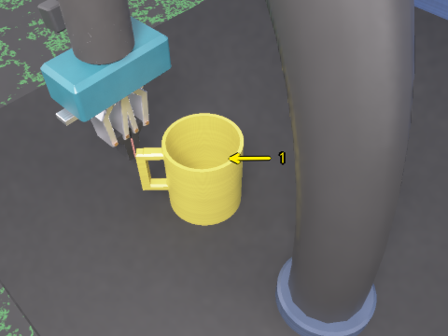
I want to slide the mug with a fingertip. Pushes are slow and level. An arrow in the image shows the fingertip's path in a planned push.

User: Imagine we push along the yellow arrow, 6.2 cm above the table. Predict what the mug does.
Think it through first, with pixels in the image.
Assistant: The push goes from [269, 158] to [230, 158].
In the image, it goes mostly left.
The center of mass is at [198, 174]. Projected to the push's height, it's at [197, 158].
The push's line passes through the center of mass.
Pushing left, through the center of mass, slides it with almost no turn.
Answer: It slides along with almost no turn.
